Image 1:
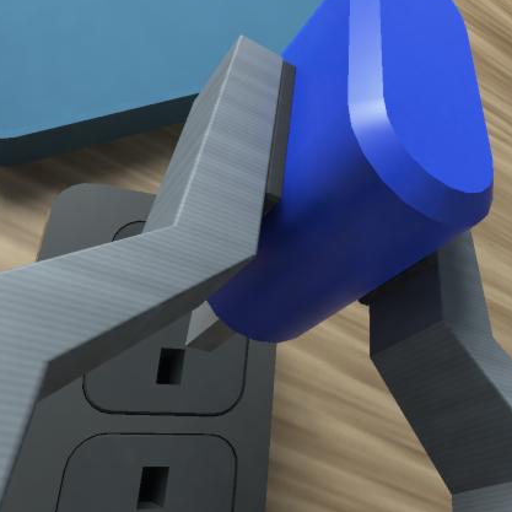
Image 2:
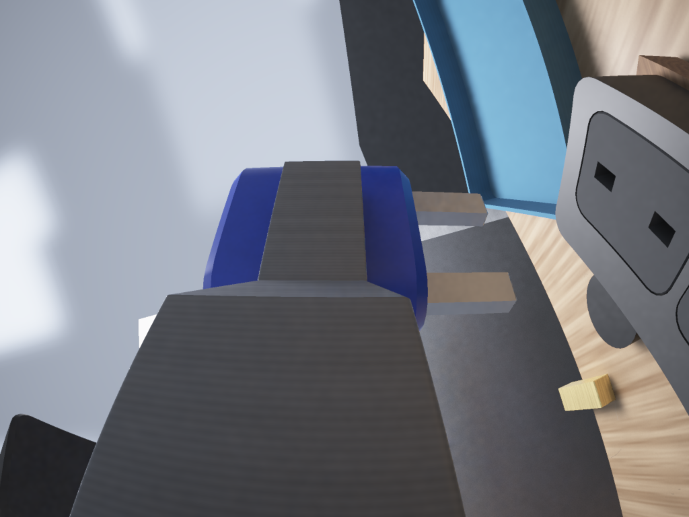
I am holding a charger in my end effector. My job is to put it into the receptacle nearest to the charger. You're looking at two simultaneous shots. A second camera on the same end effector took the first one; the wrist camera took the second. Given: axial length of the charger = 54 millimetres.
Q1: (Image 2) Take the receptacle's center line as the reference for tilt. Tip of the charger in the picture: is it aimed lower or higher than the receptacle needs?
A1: lower

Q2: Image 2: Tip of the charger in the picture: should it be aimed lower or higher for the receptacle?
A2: higher

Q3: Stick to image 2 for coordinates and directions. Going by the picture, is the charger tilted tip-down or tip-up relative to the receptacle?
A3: tip-down

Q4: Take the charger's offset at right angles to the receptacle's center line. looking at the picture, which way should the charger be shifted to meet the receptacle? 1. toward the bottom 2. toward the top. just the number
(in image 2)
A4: 2

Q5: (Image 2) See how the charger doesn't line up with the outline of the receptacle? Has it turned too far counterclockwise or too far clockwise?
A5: clockwise

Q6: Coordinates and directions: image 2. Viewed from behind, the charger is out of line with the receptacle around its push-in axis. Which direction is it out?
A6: Clockwise

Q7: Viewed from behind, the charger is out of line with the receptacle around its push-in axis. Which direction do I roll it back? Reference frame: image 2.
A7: Counterclockwise

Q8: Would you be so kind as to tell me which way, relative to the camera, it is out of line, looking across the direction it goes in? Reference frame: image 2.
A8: Away from the camera

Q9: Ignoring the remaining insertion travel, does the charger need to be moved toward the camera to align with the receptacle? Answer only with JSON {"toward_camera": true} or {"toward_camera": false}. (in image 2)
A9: {"toward_camera": true}

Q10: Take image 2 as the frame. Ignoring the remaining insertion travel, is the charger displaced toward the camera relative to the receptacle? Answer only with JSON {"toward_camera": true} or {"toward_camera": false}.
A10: {"toward_camera": false}
